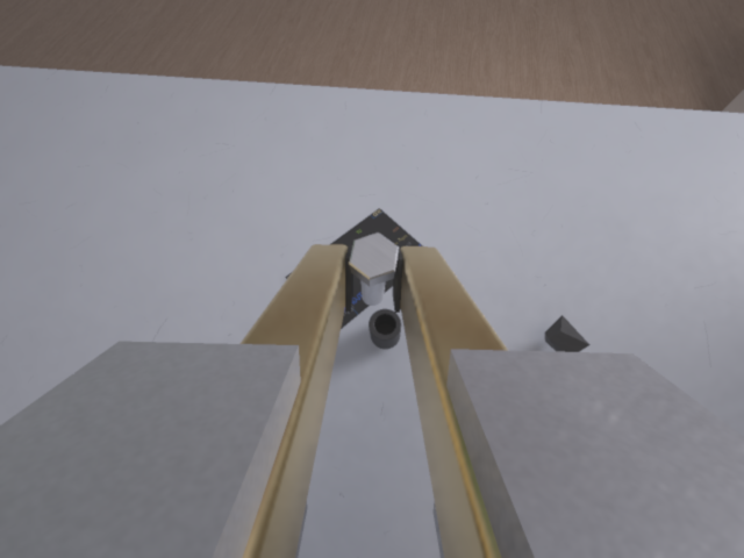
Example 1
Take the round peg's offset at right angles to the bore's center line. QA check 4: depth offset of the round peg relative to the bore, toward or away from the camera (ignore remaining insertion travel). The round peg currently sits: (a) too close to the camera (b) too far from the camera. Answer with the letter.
a
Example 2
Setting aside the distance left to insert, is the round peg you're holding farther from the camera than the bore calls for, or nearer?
Nearer
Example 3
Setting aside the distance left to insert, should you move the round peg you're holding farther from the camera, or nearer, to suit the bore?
Farther
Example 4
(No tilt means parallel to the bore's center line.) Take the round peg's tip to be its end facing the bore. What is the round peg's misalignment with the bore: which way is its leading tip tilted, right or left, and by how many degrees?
Left, 3 degrees
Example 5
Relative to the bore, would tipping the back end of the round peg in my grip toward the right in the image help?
No
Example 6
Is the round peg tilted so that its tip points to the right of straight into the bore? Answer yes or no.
no
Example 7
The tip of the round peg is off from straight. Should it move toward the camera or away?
toward
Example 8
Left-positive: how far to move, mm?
-5.1 mm
